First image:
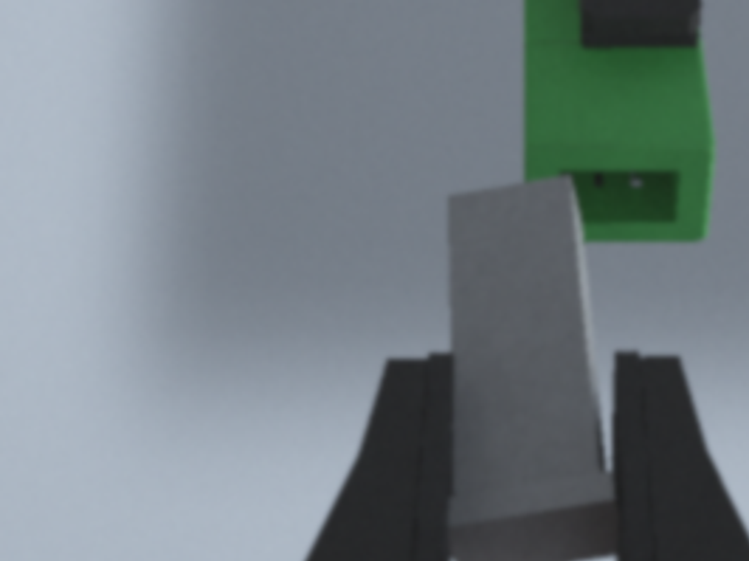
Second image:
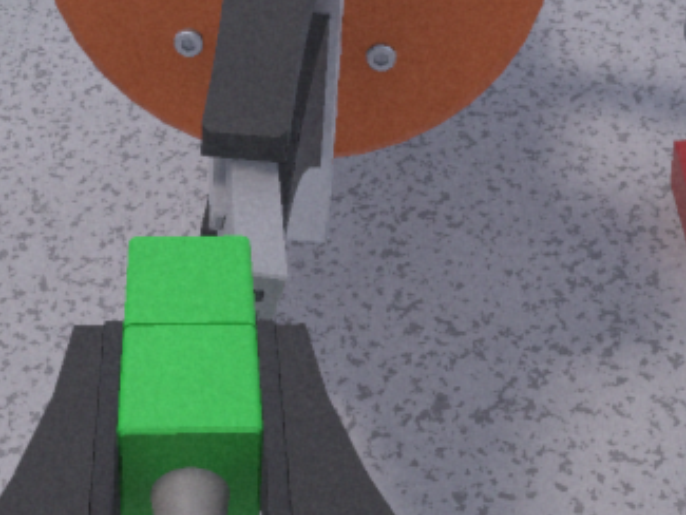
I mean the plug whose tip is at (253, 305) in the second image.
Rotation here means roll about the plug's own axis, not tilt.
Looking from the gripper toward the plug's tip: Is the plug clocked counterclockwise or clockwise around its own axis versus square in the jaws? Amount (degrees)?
counterclockwise, 10 degrees
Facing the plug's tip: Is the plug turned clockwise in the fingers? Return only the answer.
yes
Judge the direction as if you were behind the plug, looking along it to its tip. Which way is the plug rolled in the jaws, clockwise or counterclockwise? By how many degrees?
counterclockwise, 10 degrees
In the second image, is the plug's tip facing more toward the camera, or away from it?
toward
